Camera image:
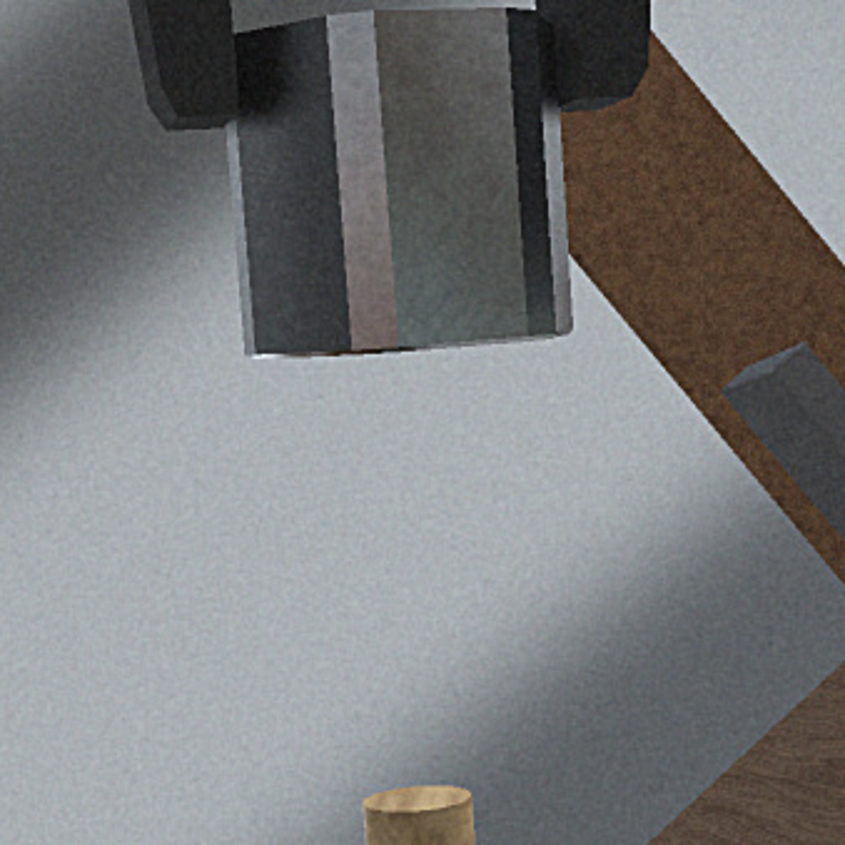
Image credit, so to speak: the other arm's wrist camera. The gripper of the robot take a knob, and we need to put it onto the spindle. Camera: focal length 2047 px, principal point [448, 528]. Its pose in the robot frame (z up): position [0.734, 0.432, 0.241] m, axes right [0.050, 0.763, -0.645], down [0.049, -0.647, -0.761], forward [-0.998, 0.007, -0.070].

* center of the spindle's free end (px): [417, 798]
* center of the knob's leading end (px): [412, 346]
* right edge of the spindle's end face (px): [471, 794]
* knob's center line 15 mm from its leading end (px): [393, 99]
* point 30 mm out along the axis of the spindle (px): [379, 314]
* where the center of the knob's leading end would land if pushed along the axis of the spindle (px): [445, 790]
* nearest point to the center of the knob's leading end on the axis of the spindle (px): [382, 348]
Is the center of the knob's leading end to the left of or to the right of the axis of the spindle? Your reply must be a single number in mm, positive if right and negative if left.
+1.8
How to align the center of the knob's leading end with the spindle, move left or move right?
left
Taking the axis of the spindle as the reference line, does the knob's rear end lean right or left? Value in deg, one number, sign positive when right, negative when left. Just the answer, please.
0
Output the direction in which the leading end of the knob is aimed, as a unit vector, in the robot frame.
[-0.06, -0.59, -0.81]
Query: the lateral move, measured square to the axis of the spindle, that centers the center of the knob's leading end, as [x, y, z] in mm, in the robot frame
[1.5, -1.5, 1.0]
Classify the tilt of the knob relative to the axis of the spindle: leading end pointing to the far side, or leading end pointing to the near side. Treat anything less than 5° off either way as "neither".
neither
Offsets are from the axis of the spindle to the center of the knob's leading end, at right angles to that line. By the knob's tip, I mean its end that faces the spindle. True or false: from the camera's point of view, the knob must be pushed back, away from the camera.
False
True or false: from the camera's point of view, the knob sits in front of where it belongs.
False
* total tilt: 1°
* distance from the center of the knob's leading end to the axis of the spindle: 2.4 mm
